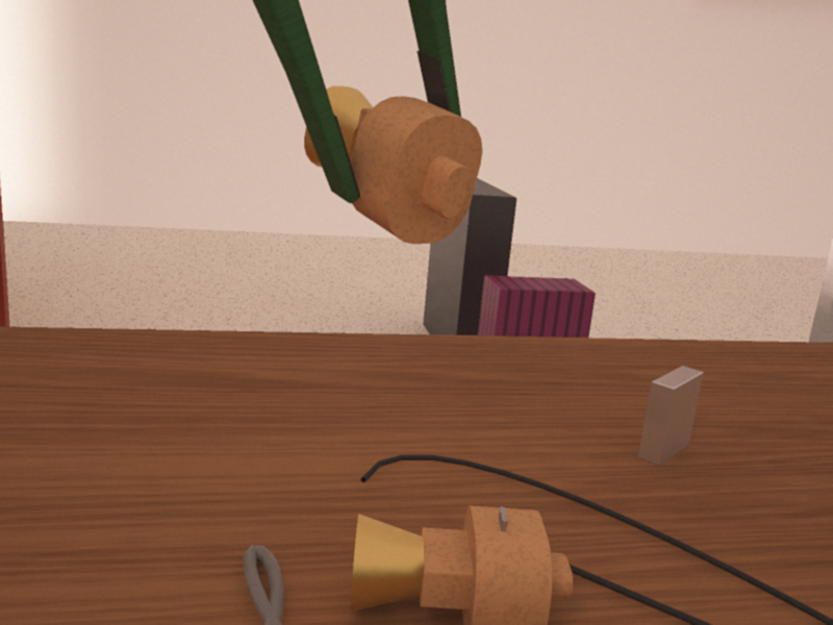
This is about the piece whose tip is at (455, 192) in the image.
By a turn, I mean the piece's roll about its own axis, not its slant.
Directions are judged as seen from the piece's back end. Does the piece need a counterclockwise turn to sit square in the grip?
No
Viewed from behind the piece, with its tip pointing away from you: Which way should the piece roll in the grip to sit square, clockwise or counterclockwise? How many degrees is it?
Clockwise, 32°
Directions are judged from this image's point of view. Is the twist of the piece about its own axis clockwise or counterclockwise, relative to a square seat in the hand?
Clockwise
